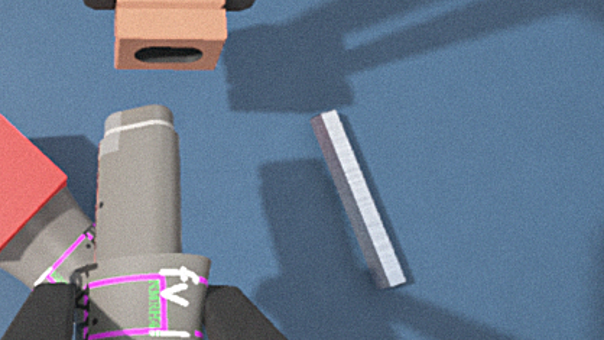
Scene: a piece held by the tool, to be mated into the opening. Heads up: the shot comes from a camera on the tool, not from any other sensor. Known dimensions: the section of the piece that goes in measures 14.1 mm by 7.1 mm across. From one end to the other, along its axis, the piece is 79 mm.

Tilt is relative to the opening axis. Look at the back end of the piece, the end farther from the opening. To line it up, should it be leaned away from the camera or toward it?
Away
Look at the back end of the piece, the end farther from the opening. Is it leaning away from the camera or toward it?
Toward it
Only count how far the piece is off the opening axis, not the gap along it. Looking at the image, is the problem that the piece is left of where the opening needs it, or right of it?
It's left of it.
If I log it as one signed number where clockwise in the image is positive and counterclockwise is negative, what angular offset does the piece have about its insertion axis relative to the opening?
-25.9°
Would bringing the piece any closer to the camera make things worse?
Yes
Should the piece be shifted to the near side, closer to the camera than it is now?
No
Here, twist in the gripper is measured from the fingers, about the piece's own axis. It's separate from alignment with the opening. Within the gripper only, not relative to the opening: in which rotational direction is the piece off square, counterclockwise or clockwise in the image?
Counterclockwise
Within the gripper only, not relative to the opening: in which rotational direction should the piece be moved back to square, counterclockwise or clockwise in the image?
Clockwise
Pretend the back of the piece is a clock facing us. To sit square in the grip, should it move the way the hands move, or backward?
It should move the way the hands move, 25.8°.
